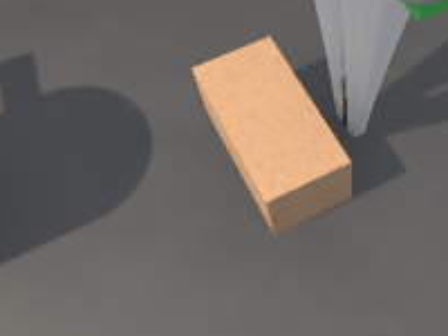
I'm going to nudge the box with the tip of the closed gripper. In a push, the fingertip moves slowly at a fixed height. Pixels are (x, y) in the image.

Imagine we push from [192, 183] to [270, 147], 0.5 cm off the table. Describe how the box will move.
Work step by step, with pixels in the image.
In the image, it goes mostly right.
The center of mass is at [272, 133]. Projected to the push's height, it's at [274, 145].
The push's line passes through the center of mass.
Pushing right, through the center of mass, slides it with almost no turn.
Answer: It slides along with almost no turn.
